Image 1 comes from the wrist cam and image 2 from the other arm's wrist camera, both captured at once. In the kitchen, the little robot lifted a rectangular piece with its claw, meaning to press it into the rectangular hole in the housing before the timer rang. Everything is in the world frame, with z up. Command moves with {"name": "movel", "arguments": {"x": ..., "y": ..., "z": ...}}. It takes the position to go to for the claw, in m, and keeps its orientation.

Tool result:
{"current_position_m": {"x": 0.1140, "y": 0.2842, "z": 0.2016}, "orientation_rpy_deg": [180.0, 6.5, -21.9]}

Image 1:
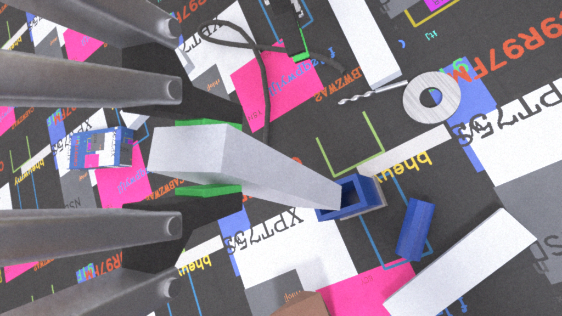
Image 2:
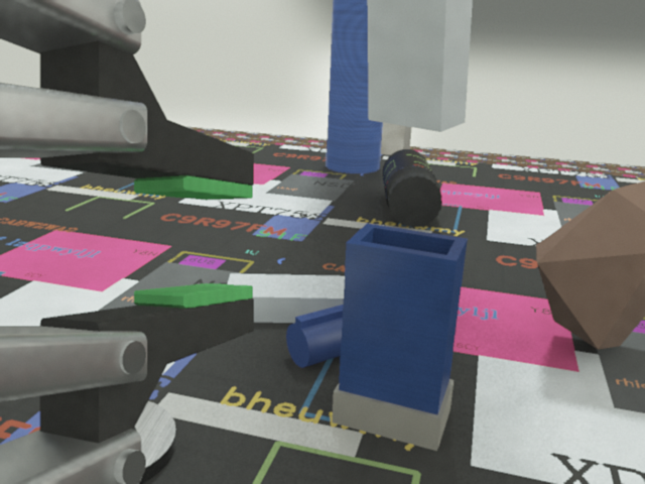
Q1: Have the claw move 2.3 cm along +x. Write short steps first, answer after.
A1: Now at {"x": 0.1140, "y": 0.2842, "z": 0.2016}
Move by {"x": 0.0230, "y": 0.0000, "z": 0.0000}
x: 0.1140 + 0.0230 = 0.1370
y: 0.2842 + 0.0000 = 0.2842
z: 0.2016 + 0.0000 = 0.2016
Final answer: {"name": "movel", "arguments": {"x": 0.1370, "y": 0.2842, "z": 0.2016}}
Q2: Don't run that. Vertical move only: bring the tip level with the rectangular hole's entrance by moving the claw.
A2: {"name": "movel", "arguments": {"x": 0.1140, "y": 0.2842, "z": 0.1615}}
